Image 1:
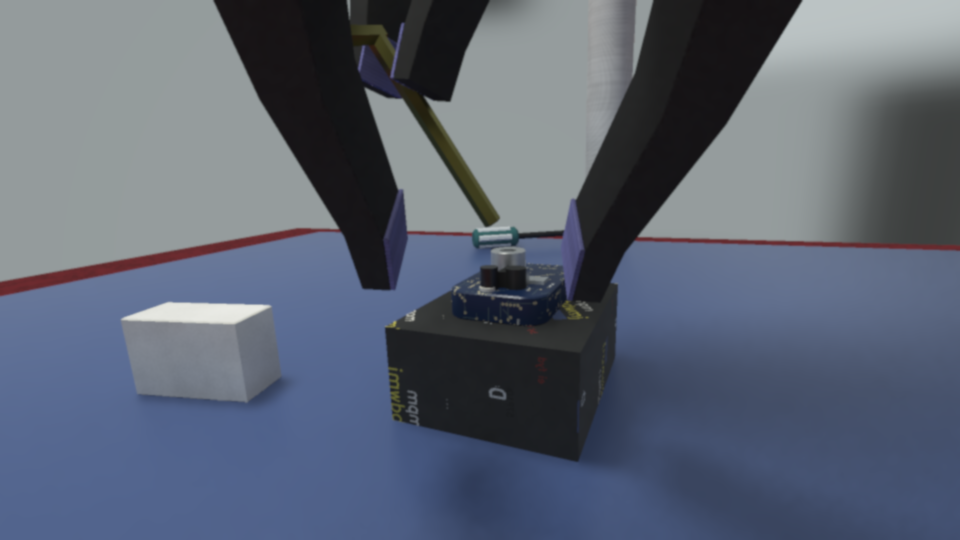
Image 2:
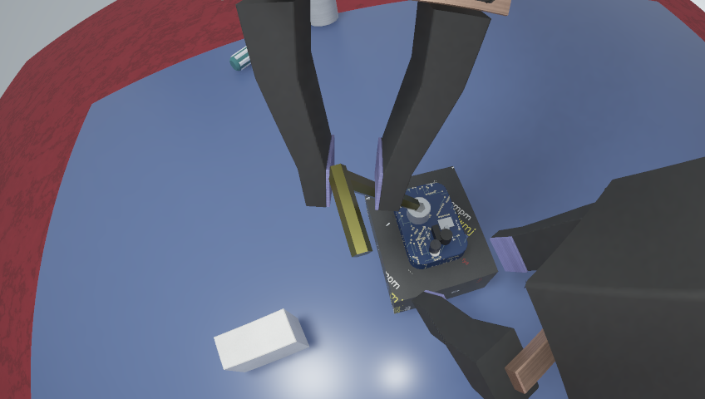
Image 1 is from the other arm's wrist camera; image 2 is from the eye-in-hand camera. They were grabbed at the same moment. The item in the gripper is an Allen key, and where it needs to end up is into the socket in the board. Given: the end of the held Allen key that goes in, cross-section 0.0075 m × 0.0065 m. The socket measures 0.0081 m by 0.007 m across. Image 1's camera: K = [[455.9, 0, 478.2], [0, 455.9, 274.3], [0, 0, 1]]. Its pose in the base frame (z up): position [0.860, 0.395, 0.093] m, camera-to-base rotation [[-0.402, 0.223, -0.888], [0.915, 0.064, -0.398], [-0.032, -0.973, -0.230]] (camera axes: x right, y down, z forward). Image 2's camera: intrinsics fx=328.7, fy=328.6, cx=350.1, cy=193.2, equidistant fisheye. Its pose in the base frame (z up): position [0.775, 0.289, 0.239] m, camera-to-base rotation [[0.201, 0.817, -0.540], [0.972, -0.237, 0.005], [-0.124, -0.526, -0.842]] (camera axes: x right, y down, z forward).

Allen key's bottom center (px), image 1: (493, 223)
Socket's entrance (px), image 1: (508, 249)
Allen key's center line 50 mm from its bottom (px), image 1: (424, 115)
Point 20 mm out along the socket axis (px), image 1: (507, 202)
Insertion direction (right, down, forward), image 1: [0.03, 0.97, 0.23]
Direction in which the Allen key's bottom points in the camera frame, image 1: [0.54, 0.81, 0.23]
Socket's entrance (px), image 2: (419, 206)
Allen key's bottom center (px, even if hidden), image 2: (414, 204)
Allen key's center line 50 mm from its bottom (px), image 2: (378, 191)
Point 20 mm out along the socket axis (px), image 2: (420, 189)
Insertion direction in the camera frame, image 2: [0.12, 0.53, 0.84]
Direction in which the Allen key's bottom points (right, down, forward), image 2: [0.50, 0.15, 0.85]
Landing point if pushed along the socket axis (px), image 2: (413, 214)
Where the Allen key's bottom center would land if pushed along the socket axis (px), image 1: (493, 251)
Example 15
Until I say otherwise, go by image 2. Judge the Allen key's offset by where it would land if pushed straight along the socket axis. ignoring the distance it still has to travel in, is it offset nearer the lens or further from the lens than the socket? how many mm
nearer the lens, 5.6 mm
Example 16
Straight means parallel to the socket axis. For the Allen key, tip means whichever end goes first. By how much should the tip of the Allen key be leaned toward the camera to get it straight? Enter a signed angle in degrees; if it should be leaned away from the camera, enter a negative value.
25°
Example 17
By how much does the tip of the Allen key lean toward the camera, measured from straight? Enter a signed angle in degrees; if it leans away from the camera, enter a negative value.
-25°
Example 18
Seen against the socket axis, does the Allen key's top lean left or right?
Left
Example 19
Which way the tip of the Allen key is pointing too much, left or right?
It points too much to the right.
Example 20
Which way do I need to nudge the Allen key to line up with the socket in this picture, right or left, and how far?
Right, 2.9 mm
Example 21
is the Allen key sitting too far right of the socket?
no
